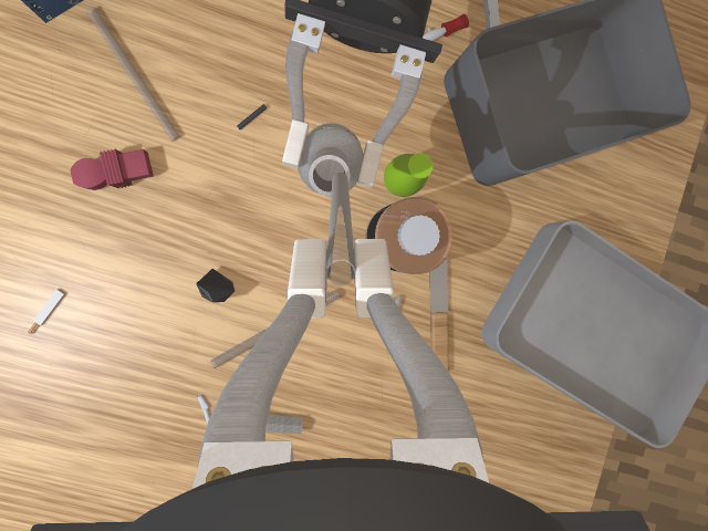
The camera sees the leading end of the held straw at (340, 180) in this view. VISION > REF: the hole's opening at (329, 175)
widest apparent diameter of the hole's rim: 33 px
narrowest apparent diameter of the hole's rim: 32 px
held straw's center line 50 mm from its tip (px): (340, 202)
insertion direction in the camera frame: [-0.03, -0.35, 0.94]
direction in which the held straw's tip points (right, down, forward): [-0.03, -0.35, 0.94]
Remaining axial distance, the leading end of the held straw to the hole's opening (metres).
Can't tell exactly from nearly end-on: about 0.0000 to 0.0130 m. A side view would help.
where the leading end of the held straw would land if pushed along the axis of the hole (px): (340, 179)
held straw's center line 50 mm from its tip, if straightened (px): (340, 202)
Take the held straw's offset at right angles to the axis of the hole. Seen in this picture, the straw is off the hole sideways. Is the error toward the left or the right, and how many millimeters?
Toward the right, 6.0 mm
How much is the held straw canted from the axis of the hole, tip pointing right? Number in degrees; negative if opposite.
0.0
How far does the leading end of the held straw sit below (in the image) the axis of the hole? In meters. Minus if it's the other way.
0.0021
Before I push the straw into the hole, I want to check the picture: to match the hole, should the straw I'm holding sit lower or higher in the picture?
higher
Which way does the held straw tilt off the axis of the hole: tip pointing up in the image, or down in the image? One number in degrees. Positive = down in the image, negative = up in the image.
0.0
